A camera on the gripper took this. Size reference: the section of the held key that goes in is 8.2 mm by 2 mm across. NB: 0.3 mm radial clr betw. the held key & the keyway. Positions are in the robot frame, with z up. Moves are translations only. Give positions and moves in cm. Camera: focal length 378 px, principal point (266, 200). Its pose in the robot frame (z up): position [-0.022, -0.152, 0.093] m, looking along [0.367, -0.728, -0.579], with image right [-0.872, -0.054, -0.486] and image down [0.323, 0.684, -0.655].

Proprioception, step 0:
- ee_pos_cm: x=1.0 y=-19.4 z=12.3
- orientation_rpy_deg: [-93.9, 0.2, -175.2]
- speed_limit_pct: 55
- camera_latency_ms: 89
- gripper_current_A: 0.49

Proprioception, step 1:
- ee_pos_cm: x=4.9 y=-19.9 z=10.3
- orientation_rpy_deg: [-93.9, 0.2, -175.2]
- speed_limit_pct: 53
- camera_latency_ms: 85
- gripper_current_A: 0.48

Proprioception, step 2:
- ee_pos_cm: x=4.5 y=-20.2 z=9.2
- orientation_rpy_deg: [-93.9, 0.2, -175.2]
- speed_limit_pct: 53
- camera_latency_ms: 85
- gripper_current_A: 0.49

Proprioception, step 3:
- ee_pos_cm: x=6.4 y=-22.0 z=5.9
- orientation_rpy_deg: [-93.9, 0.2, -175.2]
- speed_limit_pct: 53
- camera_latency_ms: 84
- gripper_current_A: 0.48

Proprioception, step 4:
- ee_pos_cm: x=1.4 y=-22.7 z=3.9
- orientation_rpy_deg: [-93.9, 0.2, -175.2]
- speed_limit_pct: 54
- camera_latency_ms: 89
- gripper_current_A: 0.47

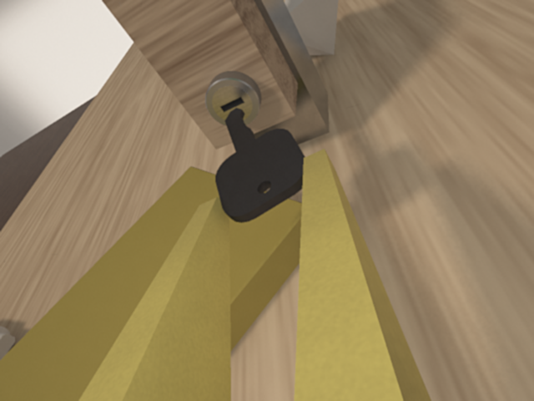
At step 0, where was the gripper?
x=1.0 y=-19.4 z=12.3
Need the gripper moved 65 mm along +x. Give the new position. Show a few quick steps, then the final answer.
Now at x=1.4 y=-22.7 z=3.9
Move by x=6.5 y=0.0 z=0.0
x: 1.4 + 6.5 = 7.9
y: -22.7 + 0.0 = -22.7
z: 3.9 + 0.0 = 3.9
So: x=7.9 y=-22.7 z=3.9
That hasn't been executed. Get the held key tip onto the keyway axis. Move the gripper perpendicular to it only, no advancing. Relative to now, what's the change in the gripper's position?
x=0.2 y=0.0 z=0.0
